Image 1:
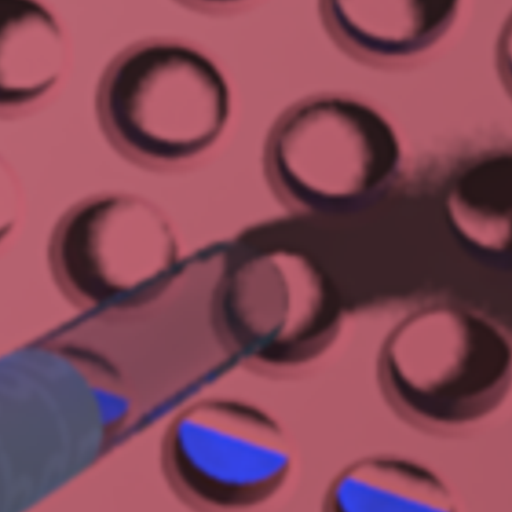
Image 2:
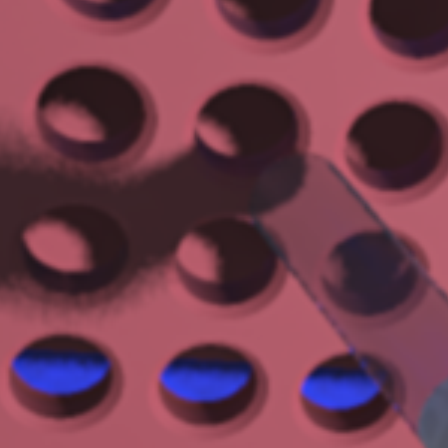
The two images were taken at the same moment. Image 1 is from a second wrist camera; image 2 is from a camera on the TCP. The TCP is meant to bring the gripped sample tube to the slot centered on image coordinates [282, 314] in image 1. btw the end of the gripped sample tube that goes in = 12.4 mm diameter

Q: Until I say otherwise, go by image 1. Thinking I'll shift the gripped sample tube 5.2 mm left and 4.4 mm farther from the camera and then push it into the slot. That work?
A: Not yet. That move goes the wrong way. Tilt the gripped sample tube's tail end 17 deg right and 4 deg farther from the camera, pivoting on its tip. Move the gripped sample tube 5.2 mm right and 4.4 mm farther from the camera. Then slide it straight in.
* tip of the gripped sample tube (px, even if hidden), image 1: (237, 294)
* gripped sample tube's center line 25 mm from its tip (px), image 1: (144, 351)
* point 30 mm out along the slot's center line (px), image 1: (260, 428)
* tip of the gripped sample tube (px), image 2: (294, 193)
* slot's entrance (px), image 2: (247, 135)
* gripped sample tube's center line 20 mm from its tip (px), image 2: (359, 274)
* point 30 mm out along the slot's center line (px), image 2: (267, 244)
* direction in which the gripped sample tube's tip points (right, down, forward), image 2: [-0.53, -0.49, 0.69]
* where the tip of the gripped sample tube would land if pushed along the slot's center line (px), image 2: (288, 166)
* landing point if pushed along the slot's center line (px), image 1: (243, 268)
